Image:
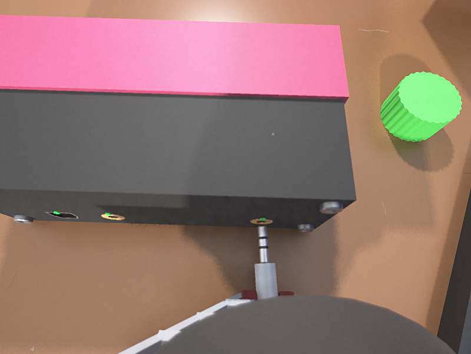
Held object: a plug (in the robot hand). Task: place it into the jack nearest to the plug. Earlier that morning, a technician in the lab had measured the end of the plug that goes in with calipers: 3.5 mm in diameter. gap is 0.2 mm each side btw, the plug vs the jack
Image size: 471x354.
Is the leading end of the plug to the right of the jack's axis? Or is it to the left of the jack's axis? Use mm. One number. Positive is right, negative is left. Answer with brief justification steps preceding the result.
Tip at x=262, y=225, jack at x=261, y=221
Gap along the axis ≈ 1.4 mm
Pushed straight in, it lands at x=262, y=222
Its miss has a component of 0.5 px right
Scale that way ≈ 2.6 px/mm
Offset = 0.5 / 2.6 = 0.2 mm
Answer: 0.2

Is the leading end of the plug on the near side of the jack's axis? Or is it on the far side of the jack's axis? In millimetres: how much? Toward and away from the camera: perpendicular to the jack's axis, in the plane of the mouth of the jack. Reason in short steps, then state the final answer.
Tip at x=262, y=225, jack at x=261, y=221
Gap along the axis ≈ 1.4 mm
Pushed straight in, it lands at x=262, y=222
Its miss has a component of 0.7 px to the far side
Scale that way ≈ 0.59 px/mm
Offset = 0.7 / 0.59 = 1.2 mm
Answer: 1.2 mm to the far side

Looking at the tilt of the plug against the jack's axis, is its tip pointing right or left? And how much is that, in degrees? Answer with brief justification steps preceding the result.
Tip at x=262, y=225
20 mm back along its center line: x=266, y=280
If it were straight, that would be at x=262, y=280
The difference has a component of 3.6 px right
At about 2.77 px/mm, that's 3.6 / 2.77 = 1.3 mm
Its tail end leans asin(1.3 / 20) = 4° that way, so its tip points left
Answer: 4 degrees left

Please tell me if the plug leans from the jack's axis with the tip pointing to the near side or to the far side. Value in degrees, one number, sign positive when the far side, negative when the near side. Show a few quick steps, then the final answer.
If it were straight, the plug would be seen about 78° from end-on
It's seen about 81° from end-on
Its tail end leans 81 - 78 = 3° to the far side, so its tip points to the near side
Answer: -3
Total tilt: 5 degrees
